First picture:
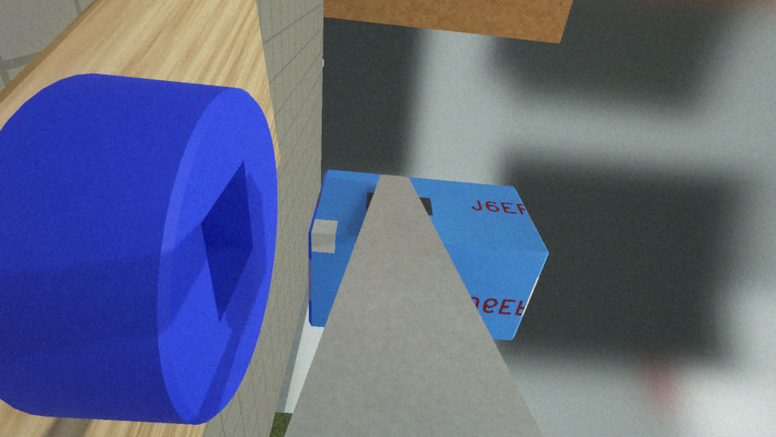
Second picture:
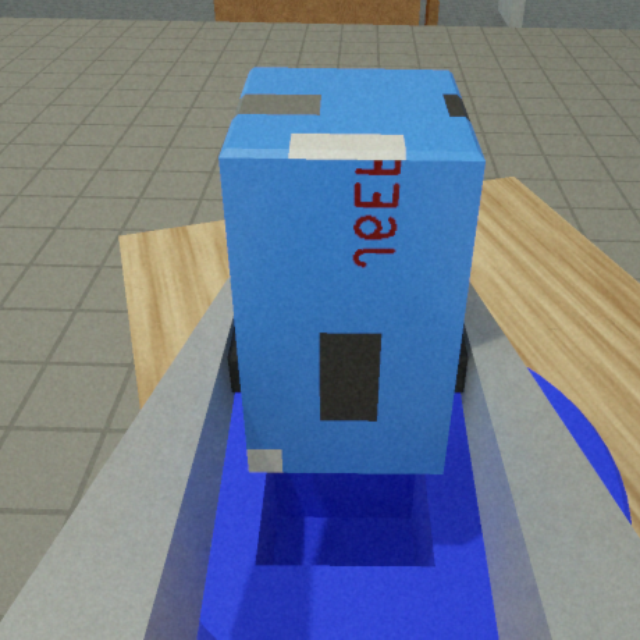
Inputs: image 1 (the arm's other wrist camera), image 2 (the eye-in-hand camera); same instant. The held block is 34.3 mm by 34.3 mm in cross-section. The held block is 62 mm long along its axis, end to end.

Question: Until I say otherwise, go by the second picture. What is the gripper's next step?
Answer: It's lined up and straight, so guide it straight in.

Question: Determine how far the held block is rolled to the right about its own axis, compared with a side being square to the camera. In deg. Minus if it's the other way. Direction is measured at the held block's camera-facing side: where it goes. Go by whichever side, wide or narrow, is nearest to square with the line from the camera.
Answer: 1
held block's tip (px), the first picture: [317, 244]
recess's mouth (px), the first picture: [232, 238]
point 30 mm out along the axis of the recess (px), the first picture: [331, 246]
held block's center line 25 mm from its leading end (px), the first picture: [398, 251]
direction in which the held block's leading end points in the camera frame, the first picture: [-0.99, -0.09, -0.06]
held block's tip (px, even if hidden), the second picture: [346, 406]
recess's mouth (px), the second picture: [345, 491]
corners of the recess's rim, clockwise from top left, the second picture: [271, 429], [419, 430], [435, 566], [255, 565]
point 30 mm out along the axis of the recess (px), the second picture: [347, 390]
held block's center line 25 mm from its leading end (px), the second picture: [348, 305]
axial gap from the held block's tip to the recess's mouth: 25.6 mm
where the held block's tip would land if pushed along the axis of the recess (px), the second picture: [344, 491]
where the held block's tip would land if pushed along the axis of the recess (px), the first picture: [232, 237]
